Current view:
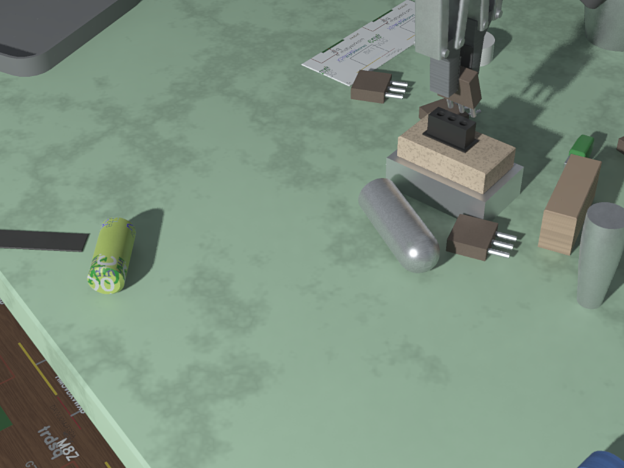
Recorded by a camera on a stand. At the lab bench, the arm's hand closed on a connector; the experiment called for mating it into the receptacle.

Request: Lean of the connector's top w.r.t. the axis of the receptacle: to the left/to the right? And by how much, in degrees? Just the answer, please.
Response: 10° left

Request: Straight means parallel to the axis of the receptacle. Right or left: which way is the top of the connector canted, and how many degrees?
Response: Left, 10 degrees

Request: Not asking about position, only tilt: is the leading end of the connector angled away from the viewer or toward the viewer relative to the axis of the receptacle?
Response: away

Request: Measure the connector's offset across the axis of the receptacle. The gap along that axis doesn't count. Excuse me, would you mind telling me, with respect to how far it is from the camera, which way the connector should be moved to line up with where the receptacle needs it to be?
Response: Nearer the camera

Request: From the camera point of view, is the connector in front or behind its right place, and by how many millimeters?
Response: Behind, 7.5 mm
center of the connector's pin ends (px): (462, 110)
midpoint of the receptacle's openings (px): (452, 118)
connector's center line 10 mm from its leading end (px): (460, 99)
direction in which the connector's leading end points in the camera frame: [0.24, 0.55, 0.80]

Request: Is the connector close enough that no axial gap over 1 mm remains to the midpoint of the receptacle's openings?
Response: yes
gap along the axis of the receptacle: 0.8 mm
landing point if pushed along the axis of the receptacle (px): (462, 112)
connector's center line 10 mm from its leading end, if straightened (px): (463, 96)
